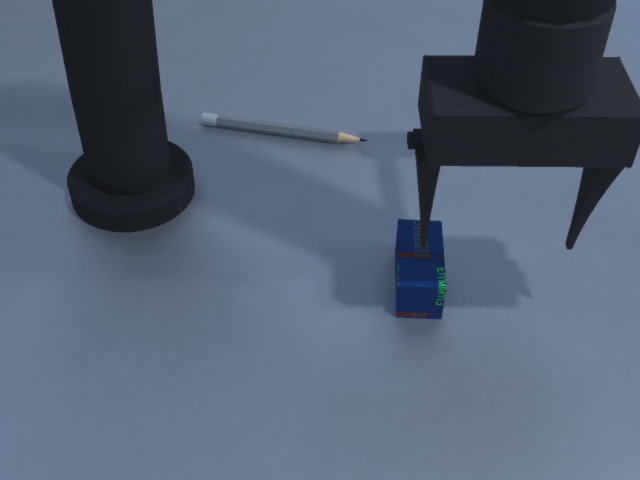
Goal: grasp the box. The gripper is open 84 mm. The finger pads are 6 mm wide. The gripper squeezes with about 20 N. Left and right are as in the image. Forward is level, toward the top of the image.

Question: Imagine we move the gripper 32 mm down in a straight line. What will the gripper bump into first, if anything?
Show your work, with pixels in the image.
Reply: Path of the gripper's tip: (495, 246) to (487, 282)
Height above the table: 54 mm to 22 mm
After 26 mm, a finger hits the box at (421, 278).
Answer: The box
